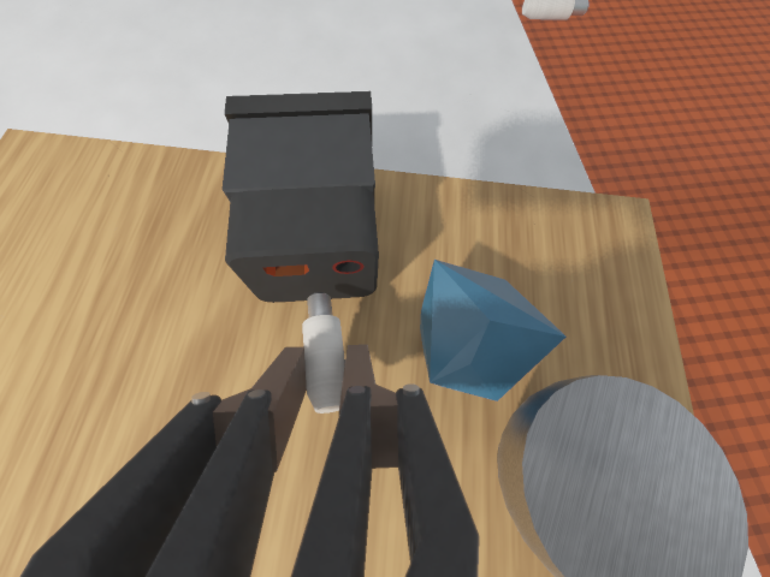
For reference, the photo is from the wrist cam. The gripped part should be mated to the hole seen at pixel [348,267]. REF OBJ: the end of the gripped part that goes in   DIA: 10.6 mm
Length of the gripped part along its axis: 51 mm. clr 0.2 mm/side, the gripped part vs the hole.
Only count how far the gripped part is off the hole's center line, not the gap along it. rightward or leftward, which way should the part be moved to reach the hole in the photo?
rightward
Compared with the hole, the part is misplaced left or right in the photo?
Left
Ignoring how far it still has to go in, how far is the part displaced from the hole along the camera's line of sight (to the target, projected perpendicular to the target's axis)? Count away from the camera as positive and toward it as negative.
+11.4 mm
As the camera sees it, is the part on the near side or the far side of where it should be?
the far side
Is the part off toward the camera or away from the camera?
away from the camera
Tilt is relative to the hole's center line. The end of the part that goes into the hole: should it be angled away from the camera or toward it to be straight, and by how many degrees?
Toward the camera, 10°
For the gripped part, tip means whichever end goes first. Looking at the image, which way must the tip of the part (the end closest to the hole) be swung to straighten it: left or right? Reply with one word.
right
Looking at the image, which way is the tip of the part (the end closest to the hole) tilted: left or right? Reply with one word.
left
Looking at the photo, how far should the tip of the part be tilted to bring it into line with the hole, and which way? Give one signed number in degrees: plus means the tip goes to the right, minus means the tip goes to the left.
4°
